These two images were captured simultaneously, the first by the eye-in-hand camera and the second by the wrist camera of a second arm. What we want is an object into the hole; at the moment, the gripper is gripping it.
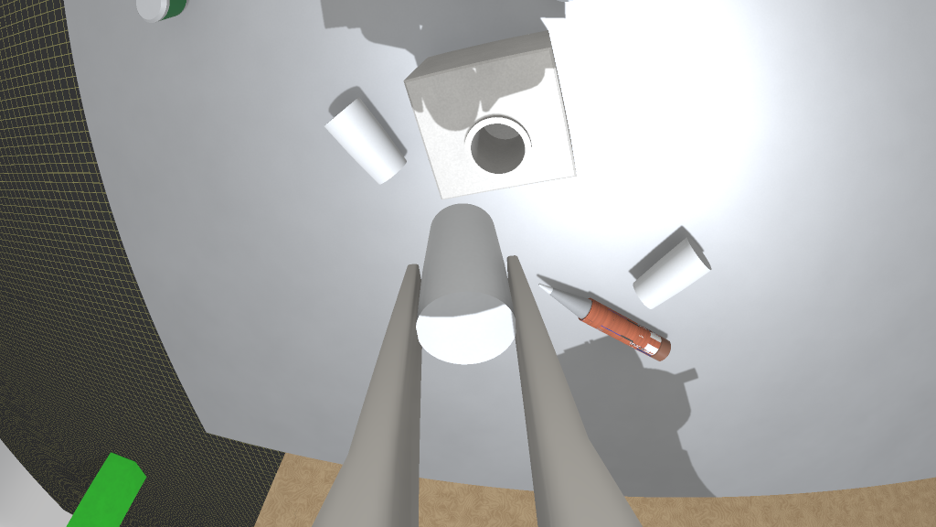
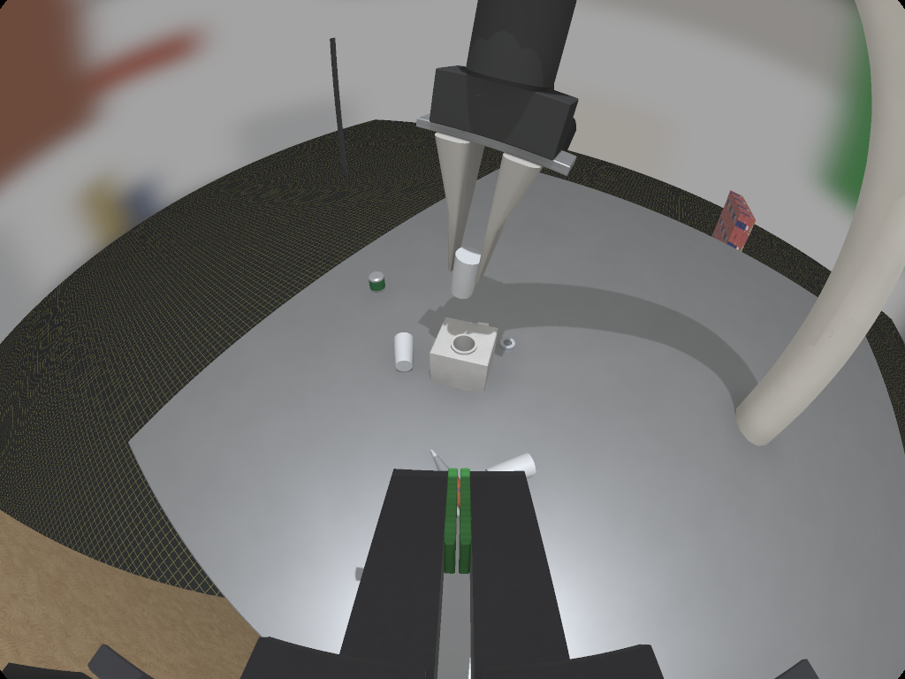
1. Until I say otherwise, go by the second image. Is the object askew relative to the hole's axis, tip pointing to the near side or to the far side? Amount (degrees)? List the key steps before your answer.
Tip at (461, 291)
30 mm back along its center line: (467, 263)
If it were straight, that would be at (463, 260)
The difference has a component of 2.2 px to the near side
At about 0.73 px/mm, that's 2.2 / 0.73 = 3.0 mm
Its back end leans asin(3.0 / 30) = 6° that way, so its tip points to the far side
Answer: 6° to the far side
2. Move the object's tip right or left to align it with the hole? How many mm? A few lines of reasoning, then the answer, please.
Tip at (461, 291), hole at (464, 343)
Gap along the axis ≈ 58.9 mm
Pushed straight in, it lands at (459, 341)
Its miss has a component of 4.9 px left
Scale that way ≈ 1.09 px/mm
Offset = 4.9 / 1.09 = 4.5 mm
Answer: 4.5 mm right
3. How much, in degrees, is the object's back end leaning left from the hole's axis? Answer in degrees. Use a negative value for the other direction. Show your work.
Tip at (461, 291)
30 mm back along its center line: (467, 263)
If it were straight, that would be at (463, 260)
The difference has a component of 5.0 px right
At about 1.34 px/mm, that's 5.0 / 1.34 = 3.7 mm
Its back end leans asin(3.7 / 30) = 7° that way, so its tip points left
Answer: -7
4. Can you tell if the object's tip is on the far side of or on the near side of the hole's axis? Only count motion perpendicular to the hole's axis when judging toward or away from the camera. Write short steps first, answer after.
The second image: tip at (461, 291), hole at (464, 343)
The first image: tip at (462, 231), hole at (497, 149)
Let g be the gap along the axis, d the offset away from the second image's camera, and s the offset to the right in the second image
s ≈ -4.5 mm
In the second image it looks 41.5 mm out along the axis: 0.68 g + 0.73 d + 0.01 s = 41.5
In the first image it looks 23.1 mm out along the axis: 0.37 g - 0.74 d - 0.56 s = 23.1
Solving: g = 59.2 mm, d = 1.8 mm
Answer: far side
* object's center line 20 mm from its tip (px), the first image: (464, 278)
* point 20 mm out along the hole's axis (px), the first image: (493, 171)
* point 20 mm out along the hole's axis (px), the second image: (465, 327)
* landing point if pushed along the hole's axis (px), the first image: (484, 149)
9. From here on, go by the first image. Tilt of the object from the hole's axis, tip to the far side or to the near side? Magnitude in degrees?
0°
